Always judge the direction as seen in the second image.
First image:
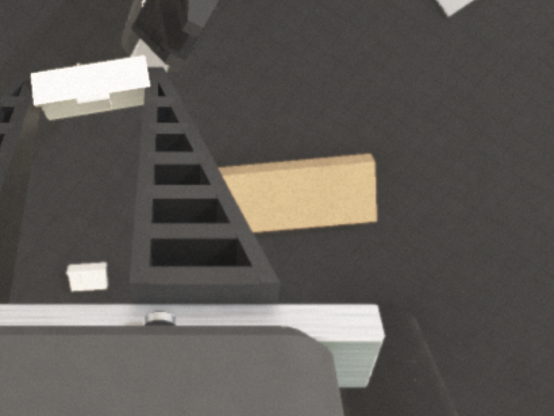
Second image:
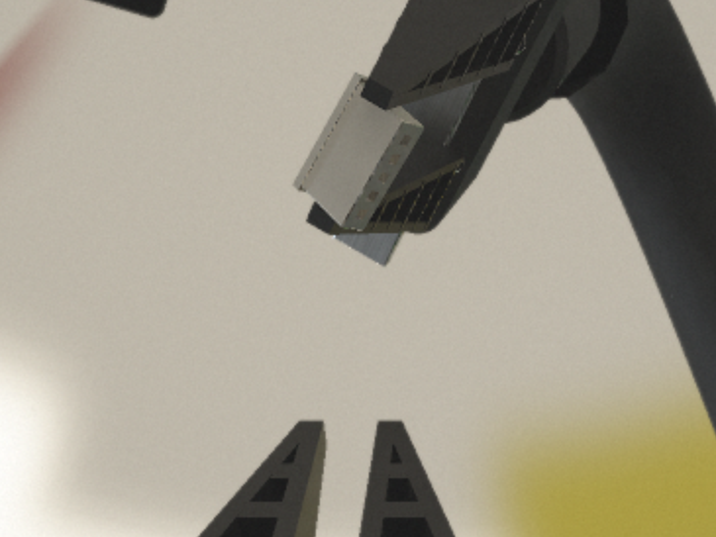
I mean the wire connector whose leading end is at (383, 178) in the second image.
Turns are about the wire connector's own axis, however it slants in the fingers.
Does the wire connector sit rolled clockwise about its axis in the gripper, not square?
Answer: yes
